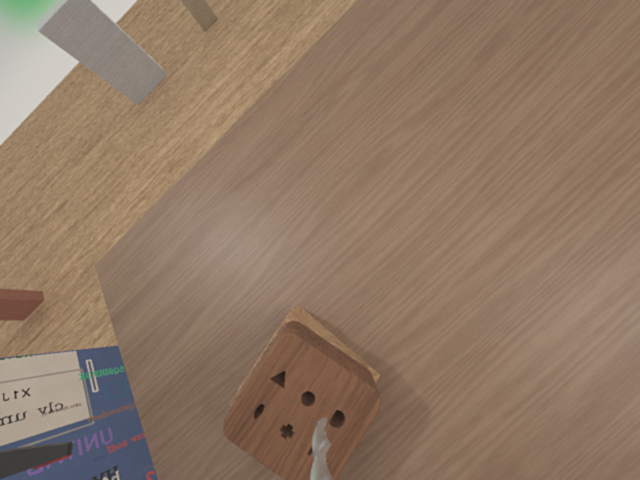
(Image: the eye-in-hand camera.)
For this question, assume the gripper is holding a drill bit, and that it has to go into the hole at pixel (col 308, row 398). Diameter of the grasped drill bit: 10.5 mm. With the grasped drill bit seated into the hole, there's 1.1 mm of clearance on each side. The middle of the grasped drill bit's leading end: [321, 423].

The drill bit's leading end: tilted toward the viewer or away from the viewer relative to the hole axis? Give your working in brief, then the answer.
If it were straight, the drill bit would be seen about 33° from end-on
It's seen about 26° from end-on
Its back end leans 33 - 26 = 7° toward the viewer, so its leading end points away from the viewer
=> away
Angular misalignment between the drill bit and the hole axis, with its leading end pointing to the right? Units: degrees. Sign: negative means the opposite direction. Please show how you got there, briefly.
Leading end at [321, 423]
30 mm back along its center line: [321, 456]
If it were straight, that would be at [321, 463]
The difference has a component of 0.0 px to the left
At about 1.93 px/mm, that's 0.0 / 1.93 = 0.0 mm
Its back end leans asin(0.0 / 30) = 0° that way
=> 0
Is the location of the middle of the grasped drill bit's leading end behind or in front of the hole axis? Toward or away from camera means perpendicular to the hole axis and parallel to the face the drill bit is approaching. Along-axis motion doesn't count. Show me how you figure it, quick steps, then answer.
Leading end at [321, 423], hole at [308, 398]
Gap along the axis ≈ 58.4 mm
Pushed straight in, it lands at [321, 377]
Its miss has a component of 21.8 px toward the viewer
Scale that way ≈ 1.22 px/mm
Offset = 21.8 / 1.22 = 17.9 mm
=> in front
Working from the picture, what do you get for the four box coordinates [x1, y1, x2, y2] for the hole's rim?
[300, 391, 315, 406]
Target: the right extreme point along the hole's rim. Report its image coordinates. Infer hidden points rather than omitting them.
[315, 399]
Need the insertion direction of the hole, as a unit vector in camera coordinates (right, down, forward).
[0.00, 0.08, 1.00]
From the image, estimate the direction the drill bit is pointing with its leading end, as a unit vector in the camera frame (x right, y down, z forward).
[-0.01, 0.19, 0.98]
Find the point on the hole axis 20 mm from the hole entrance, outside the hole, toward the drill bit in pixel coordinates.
[306, 413]
